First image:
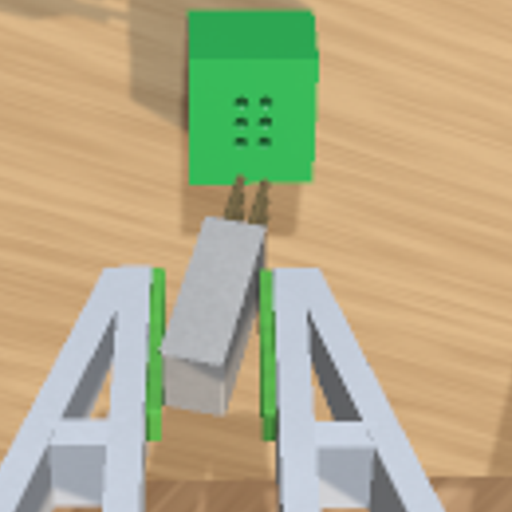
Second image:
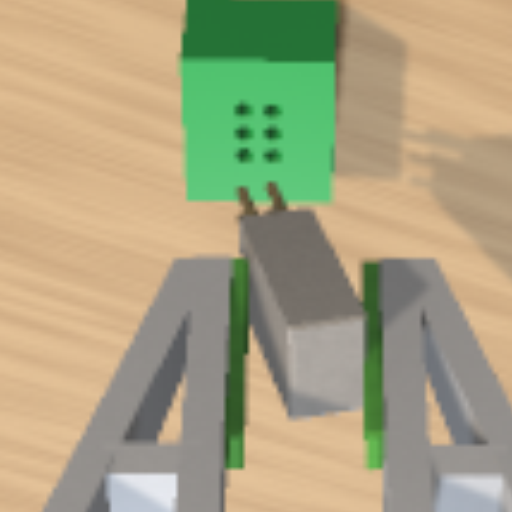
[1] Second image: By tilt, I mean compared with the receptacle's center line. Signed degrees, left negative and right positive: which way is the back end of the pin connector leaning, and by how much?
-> +15°
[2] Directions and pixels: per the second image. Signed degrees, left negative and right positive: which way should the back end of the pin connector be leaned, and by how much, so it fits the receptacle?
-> -15°
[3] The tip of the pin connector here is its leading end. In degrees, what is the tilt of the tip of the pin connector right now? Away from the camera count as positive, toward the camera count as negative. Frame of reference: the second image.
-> +12°
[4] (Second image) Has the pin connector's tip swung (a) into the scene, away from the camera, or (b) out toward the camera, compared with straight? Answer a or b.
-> a
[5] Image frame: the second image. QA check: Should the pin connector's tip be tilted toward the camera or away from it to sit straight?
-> The tip should be tilted 12° toward the camera.
